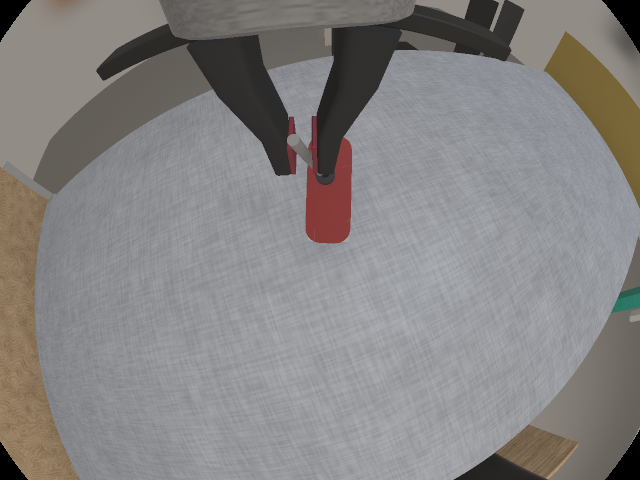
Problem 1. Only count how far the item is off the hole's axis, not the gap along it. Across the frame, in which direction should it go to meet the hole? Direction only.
right
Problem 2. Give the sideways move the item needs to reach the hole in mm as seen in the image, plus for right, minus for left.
+2.7 mm
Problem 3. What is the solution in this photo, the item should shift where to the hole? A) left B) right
B
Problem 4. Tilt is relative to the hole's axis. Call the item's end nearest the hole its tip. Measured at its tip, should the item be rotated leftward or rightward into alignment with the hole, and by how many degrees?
Leftward, 7°
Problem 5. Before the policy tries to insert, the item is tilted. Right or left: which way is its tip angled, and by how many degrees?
Right, 7 degrees
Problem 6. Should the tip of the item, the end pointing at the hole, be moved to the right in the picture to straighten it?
No
